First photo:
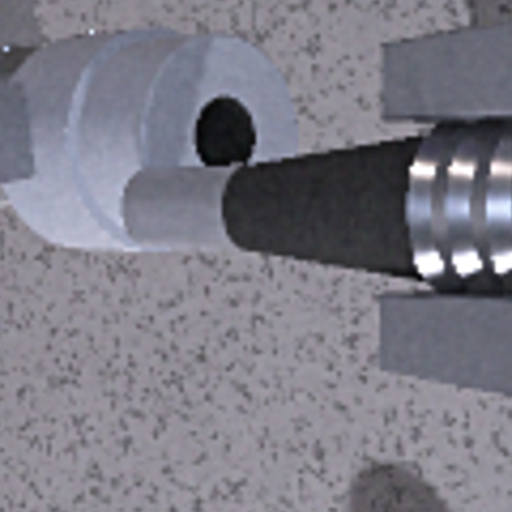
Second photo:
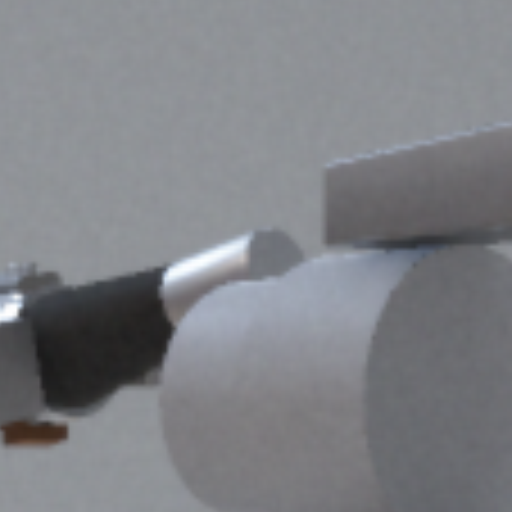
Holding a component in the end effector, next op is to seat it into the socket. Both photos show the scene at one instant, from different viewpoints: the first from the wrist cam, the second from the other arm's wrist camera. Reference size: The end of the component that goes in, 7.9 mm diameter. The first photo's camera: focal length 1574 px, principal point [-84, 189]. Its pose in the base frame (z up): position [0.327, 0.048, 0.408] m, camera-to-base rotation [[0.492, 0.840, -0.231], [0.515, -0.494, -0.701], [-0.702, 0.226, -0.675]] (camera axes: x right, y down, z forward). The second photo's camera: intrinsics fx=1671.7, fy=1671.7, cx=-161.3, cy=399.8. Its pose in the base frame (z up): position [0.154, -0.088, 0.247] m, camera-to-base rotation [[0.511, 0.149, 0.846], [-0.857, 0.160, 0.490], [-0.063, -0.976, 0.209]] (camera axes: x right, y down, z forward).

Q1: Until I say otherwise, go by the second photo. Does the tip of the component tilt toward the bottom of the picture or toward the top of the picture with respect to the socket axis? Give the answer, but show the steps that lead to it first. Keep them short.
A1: Tip at [277, 266]
30 mm back along its center line: [80, 345]
If it were straight, that would be at [69, 285]
The difference has a component of 59.9 px toward the bottom of the picture
At about 9.32 px/mm, that's 59.9 / 9.32 = 6.4 mm
Its back end leans asin(6.4 / 30) = 12° that way, so its tip points toward the top of the picture
Final answer: up
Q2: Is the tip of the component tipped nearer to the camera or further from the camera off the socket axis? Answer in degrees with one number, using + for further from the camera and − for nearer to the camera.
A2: -1
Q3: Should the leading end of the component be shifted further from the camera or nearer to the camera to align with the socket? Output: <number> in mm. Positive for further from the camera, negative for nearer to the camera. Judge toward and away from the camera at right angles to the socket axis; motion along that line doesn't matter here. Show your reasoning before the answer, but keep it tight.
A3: The second photo: tip at [277, 266], socket at [245, 400]
The first photo: tip at [145, 207], socket at [225, 136]
Let g be the gap along the axis, d the offset away from the second photo's camera, and s the offset downward in the second photo
s ≈ -12.0 mm
In the second photo it looks -2.9 mm out along the axis: 0.71 g - 0.7 d - 0.04 s = -2.9
In the first photo it looks 6.6 mm across the axis (down is positive): 1.0 d - 0.07 s = 6.6
Solving: g = 0.9 mm, d = 5.8 mm
Final answer: -5.8
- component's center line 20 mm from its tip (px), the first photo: [325, 207]
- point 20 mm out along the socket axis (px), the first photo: [375, 130]
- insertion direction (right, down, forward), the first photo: [-0.52, 0.00, 0.85]
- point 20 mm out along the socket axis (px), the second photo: [99, 400]
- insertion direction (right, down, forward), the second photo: [0.52, 0.00, -0.85]
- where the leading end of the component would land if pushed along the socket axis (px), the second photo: [285, 266]
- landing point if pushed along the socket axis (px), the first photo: [139, 207]
